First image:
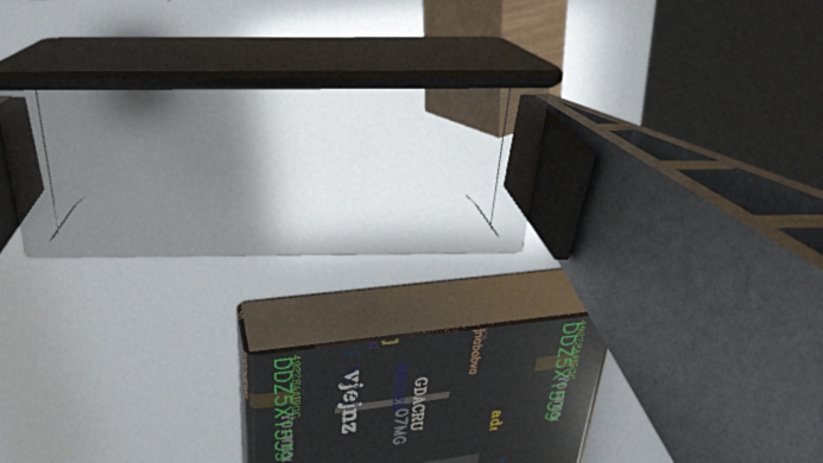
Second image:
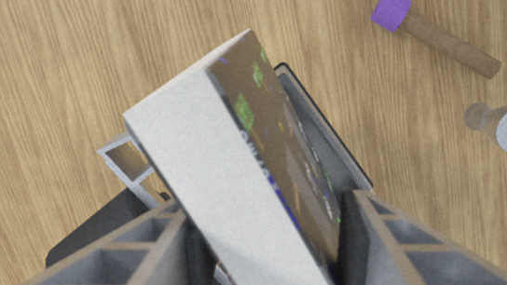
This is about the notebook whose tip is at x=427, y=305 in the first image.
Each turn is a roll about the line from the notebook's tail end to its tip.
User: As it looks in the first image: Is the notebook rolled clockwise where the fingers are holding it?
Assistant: Yes

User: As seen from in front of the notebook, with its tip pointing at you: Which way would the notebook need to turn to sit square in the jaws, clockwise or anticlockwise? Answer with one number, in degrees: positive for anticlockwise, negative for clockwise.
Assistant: 29

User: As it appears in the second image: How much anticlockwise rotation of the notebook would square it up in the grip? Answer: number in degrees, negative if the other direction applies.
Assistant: -29

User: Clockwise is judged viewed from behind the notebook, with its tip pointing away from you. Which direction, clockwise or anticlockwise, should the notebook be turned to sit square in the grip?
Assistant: Clockwise
